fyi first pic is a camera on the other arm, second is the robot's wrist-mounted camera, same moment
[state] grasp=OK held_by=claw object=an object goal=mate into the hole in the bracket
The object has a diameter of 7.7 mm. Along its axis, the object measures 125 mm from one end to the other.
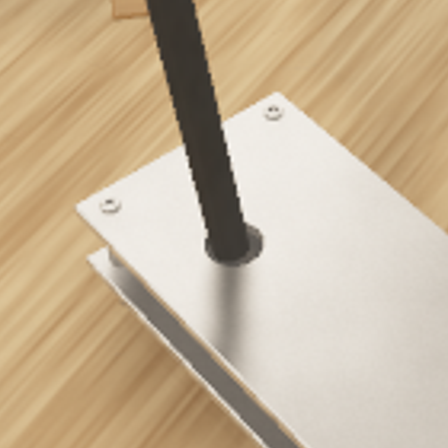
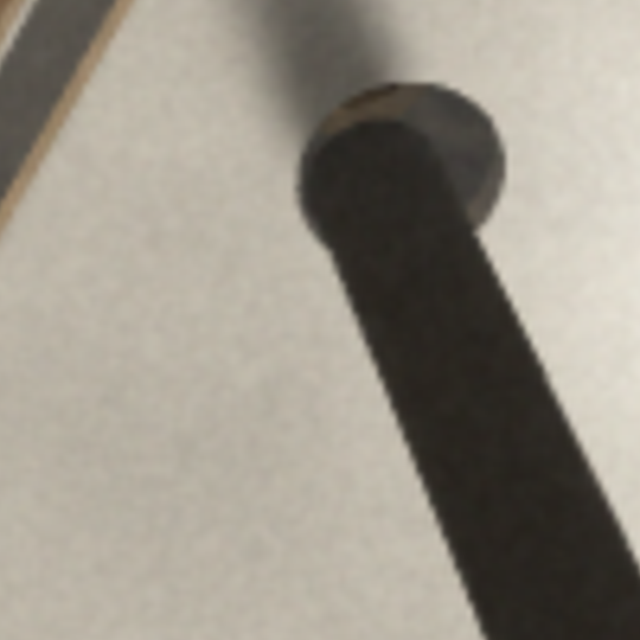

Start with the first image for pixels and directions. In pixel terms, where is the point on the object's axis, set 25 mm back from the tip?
[208, 158]
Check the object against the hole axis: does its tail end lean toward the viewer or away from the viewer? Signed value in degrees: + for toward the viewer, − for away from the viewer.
-2
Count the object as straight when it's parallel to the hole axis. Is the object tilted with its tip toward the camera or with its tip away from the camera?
It's tilted 2° with its tip toward the camera.
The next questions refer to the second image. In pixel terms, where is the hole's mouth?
[401, 177]
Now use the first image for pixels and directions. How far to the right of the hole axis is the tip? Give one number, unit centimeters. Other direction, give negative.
-0.08
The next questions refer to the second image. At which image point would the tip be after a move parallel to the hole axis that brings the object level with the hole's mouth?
[373, 178]
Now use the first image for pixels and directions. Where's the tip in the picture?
[230, 247]
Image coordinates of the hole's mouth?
[234, 243]
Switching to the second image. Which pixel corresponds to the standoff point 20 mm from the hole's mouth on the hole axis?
[476, 362]
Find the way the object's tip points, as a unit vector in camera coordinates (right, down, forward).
[-0.17, -0.31, 0.93]
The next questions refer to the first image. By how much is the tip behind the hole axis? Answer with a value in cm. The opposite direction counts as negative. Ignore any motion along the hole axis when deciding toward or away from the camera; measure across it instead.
-0.13
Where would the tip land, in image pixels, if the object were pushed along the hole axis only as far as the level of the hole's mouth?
[230, 249]
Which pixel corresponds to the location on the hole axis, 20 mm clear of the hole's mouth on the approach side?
[227, 174]
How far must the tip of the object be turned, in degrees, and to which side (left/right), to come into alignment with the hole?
5 degrees, left
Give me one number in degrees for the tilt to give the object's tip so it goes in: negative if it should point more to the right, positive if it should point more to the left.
+5°
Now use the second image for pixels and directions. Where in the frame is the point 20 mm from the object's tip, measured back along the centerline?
[444, 337]
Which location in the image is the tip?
[375, 183]
